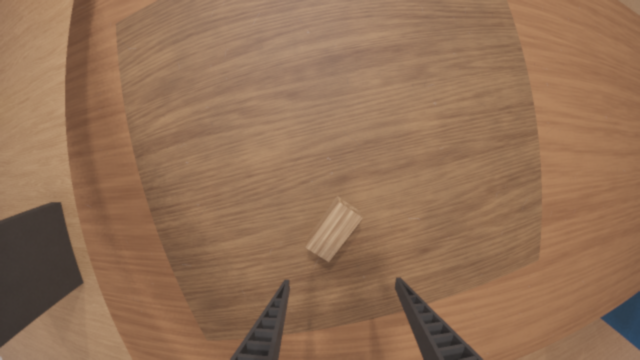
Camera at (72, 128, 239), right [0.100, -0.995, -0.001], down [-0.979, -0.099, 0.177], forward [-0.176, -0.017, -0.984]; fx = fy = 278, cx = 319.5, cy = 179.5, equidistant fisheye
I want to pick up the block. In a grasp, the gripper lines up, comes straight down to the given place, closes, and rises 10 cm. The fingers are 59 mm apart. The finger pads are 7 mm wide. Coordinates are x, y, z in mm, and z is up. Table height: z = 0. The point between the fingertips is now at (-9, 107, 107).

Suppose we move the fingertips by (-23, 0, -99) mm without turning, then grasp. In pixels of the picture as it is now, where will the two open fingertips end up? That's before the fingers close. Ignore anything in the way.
(298, 249) and (363, 248)

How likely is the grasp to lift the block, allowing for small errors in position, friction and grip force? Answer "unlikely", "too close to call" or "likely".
unlikely

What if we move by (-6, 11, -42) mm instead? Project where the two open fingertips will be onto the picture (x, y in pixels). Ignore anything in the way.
(279, 258) and (363, 258)

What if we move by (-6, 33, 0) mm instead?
(231, 285) and (335, 288)

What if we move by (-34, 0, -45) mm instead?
(293, 291) and (371, 290)

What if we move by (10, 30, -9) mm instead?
(240, 255) and (344, 257)

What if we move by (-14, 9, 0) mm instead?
(272, 302) and (374, 302)

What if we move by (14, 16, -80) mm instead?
(280, 214) and (354, 214)

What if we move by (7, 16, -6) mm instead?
(263, 265) and (368, 266)

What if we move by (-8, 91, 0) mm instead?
(148, 269) and (233, 279)
